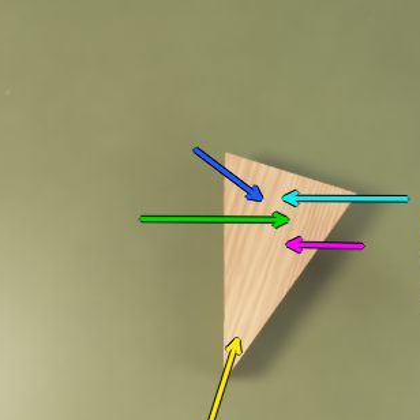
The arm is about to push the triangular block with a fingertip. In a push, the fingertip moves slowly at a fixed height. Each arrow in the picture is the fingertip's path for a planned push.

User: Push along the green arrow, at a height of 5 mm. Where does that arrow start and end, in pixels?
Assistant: From (141, 218) to (285, 219)

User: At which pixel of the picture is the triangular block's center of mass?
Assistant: (267, 244)

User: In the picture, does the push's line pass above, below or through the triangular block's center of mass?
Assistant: Above it

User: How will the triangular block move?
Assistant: It slides, and turns clockwise by about 45° (seen from above).
